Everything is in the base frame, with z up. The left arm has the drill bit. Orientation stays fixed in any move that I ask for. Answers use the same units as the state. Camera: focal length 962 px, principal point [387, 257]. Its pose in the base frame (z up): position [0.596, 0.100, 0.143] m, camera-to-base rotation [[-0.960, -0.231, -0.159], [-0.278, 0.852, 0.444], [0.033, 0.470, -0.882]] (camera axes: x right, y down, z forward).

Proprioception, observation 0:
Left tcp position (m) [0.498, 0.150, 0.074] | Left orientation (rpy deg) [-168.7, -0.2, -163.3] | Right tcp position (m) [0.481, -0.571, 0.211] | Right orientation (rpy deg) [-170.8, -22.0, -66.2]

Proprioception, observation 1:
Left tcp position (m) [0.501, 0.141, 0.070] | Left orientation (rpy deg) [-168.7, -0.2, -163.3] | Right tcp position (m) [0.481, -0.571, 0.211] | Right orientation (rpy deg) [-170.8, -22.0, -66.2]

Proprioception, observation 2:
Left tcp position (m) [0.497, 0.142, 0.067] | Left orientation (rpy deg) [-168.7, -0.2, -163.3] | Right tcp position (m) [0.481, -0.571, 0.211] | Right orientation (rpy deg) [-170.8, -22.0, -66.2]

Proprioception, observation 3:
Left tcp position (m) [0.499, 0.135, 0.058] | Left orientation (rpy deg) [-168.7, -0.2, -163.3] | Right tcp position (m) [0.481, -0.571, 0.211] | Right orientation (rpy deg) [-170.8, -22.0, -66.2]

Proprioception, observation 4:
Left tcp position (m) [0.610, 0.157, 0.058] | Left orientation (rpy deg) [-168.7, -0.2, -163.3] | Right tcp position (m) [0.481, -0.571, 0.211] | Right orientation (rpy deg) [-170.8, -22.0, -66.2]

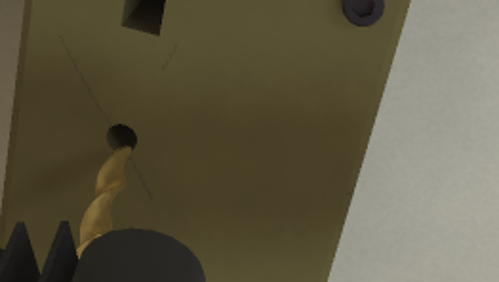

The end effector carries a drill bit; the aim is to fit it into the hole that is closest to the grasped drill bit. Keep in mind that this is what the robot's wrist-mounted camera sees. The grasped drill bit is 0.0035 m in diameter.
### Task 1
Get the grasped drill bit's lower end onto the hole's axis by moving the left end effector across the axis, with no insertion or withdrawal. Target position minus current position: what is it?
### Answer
[0.000, -0.001, 0.000]
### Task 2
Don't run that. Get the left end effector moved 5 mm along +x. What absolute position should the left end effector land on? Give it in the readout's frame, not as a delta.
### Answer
[0.615, 0.157, 0.058]
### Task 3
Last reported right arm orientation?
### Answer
[-170.8, -22.0, -66.2]
